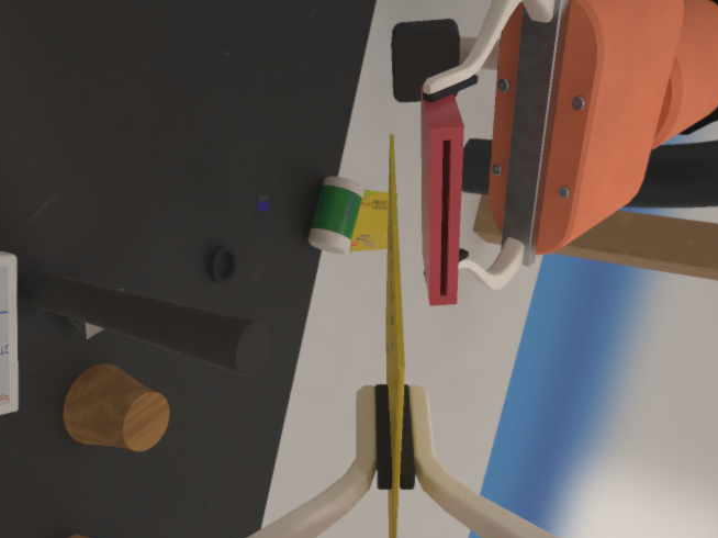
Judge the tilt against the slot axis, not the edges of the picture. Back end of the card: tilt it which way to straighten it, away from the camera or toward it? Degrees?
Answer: Away from the camera, 2.5°

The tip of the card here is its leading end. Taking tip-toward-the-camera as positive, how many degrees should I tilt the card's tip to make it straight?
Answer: 2.5 degrees

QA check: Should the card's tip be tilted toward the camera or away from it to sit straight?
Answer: The tip should be tilted 2.5° toward the camera.

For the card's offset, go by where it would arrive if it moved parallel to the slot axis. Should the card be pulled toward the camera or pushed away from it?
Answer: pushed

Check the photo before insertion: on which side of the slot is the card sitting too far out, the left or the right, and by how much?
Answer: The left, 16.4 mm

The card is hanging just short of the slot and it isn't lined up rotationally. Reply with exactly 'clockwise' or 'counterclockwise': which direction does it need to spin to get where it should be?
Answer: counterclockwise
